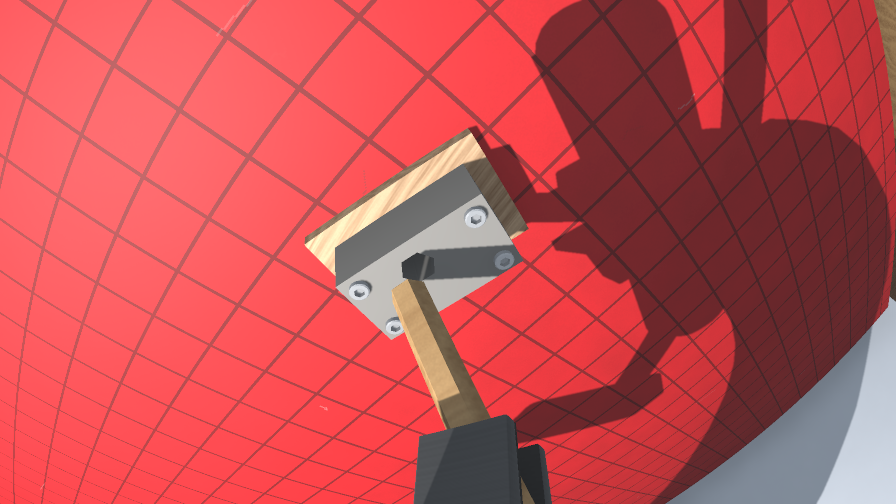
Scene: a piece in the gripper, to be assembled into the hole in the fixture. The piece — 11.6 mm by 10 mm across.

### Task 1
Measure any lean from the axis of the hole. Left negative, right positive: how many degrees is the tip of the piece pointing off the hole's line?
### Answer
-8°
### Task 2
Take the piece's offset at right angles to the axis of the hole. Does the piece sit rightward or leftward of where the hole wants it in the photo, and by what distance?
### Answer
Leftward, 5 mm
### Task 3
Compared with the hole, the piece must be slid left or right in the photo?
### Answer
Right
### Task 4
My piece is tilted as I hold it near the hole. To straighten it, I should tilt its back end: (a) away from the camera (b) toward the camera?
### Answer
b
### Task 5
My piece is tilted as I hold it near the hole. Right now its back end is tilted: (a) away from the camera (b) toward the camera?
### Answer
a
